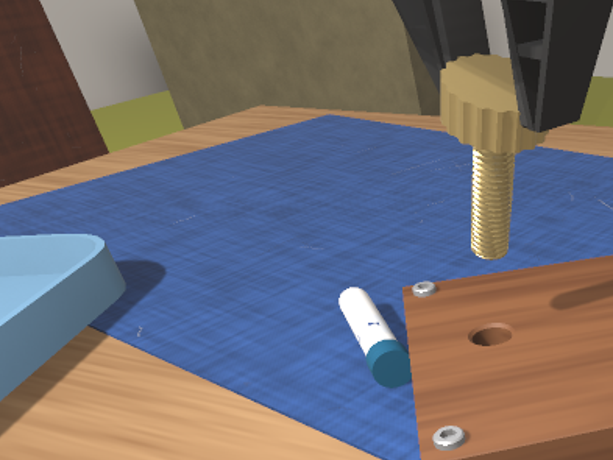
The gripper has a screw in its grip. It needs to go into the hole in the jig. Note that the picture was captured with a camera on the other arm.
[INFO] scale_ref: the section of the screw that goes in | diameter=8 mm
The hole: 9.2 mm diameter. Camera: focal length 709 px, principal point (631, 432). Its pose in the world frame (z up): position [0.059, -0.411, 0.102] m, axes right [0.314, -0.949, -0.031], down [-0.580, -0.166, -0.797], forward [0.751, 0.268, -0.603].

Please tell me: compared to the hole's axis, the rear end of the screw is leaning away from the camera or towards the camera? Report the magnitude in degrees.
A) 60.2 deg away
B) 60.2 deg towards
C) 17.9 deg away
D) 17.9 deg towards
D
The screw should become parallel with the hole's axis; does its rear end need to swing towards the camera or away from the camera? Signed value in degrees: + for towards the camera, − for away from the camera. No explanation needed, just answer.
-17.9
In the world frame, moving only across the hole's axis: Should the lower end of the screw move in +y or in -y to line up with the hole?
+y
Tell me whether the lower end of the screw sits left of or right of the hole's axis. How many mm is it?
3 mm right
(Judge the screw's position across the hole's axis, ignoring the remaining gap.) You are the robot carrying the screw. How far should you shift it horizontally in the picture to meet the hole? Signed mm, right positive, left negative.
-3 mm
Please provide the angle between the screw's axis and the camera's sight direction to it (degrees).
51.0
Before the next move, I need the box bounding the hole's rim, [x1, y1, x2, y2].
[471, 324, 511, 344]
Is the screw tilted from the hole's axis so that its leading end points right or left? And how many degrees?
9.1 deg left
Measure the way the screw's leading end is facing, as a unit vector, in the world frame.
[0.18, 0.29, -0.94]
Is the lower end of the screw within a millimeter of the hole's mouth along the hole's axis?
no
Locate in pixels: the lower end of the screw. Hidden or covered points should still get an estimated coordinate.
(489, 248)
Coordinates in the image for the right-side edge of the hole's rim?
(511, 331)
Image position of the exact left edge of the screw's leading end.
(471, 248)
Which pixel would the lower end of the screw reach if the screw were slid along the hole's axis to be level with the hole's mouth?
(503, 334)
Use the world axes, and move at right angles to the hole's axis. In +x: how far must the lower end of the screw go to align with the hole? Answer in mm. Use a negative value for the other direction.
-1
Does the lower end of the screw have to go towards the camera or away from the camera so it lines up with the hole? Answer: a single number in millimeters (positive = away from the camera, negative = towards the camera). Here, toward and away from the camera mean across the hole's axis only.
1
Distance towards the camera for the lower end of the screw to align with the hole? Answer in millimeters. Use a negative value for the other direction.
-1
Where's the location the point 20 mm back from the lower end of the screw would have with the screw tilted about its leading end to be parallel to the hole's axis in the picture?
(474, 150)
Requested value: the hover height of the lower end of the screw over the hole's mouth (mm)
21
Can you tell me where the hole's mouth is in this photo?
(491, 334)
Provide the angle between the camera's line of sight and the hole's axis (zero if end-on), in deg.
61.8
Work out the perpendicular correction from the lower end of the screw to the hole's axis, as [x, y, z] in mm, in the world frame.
[-0.7, 2.6, 0.0]
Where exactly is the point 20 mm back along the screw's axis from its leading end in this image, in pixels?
(493, 164)
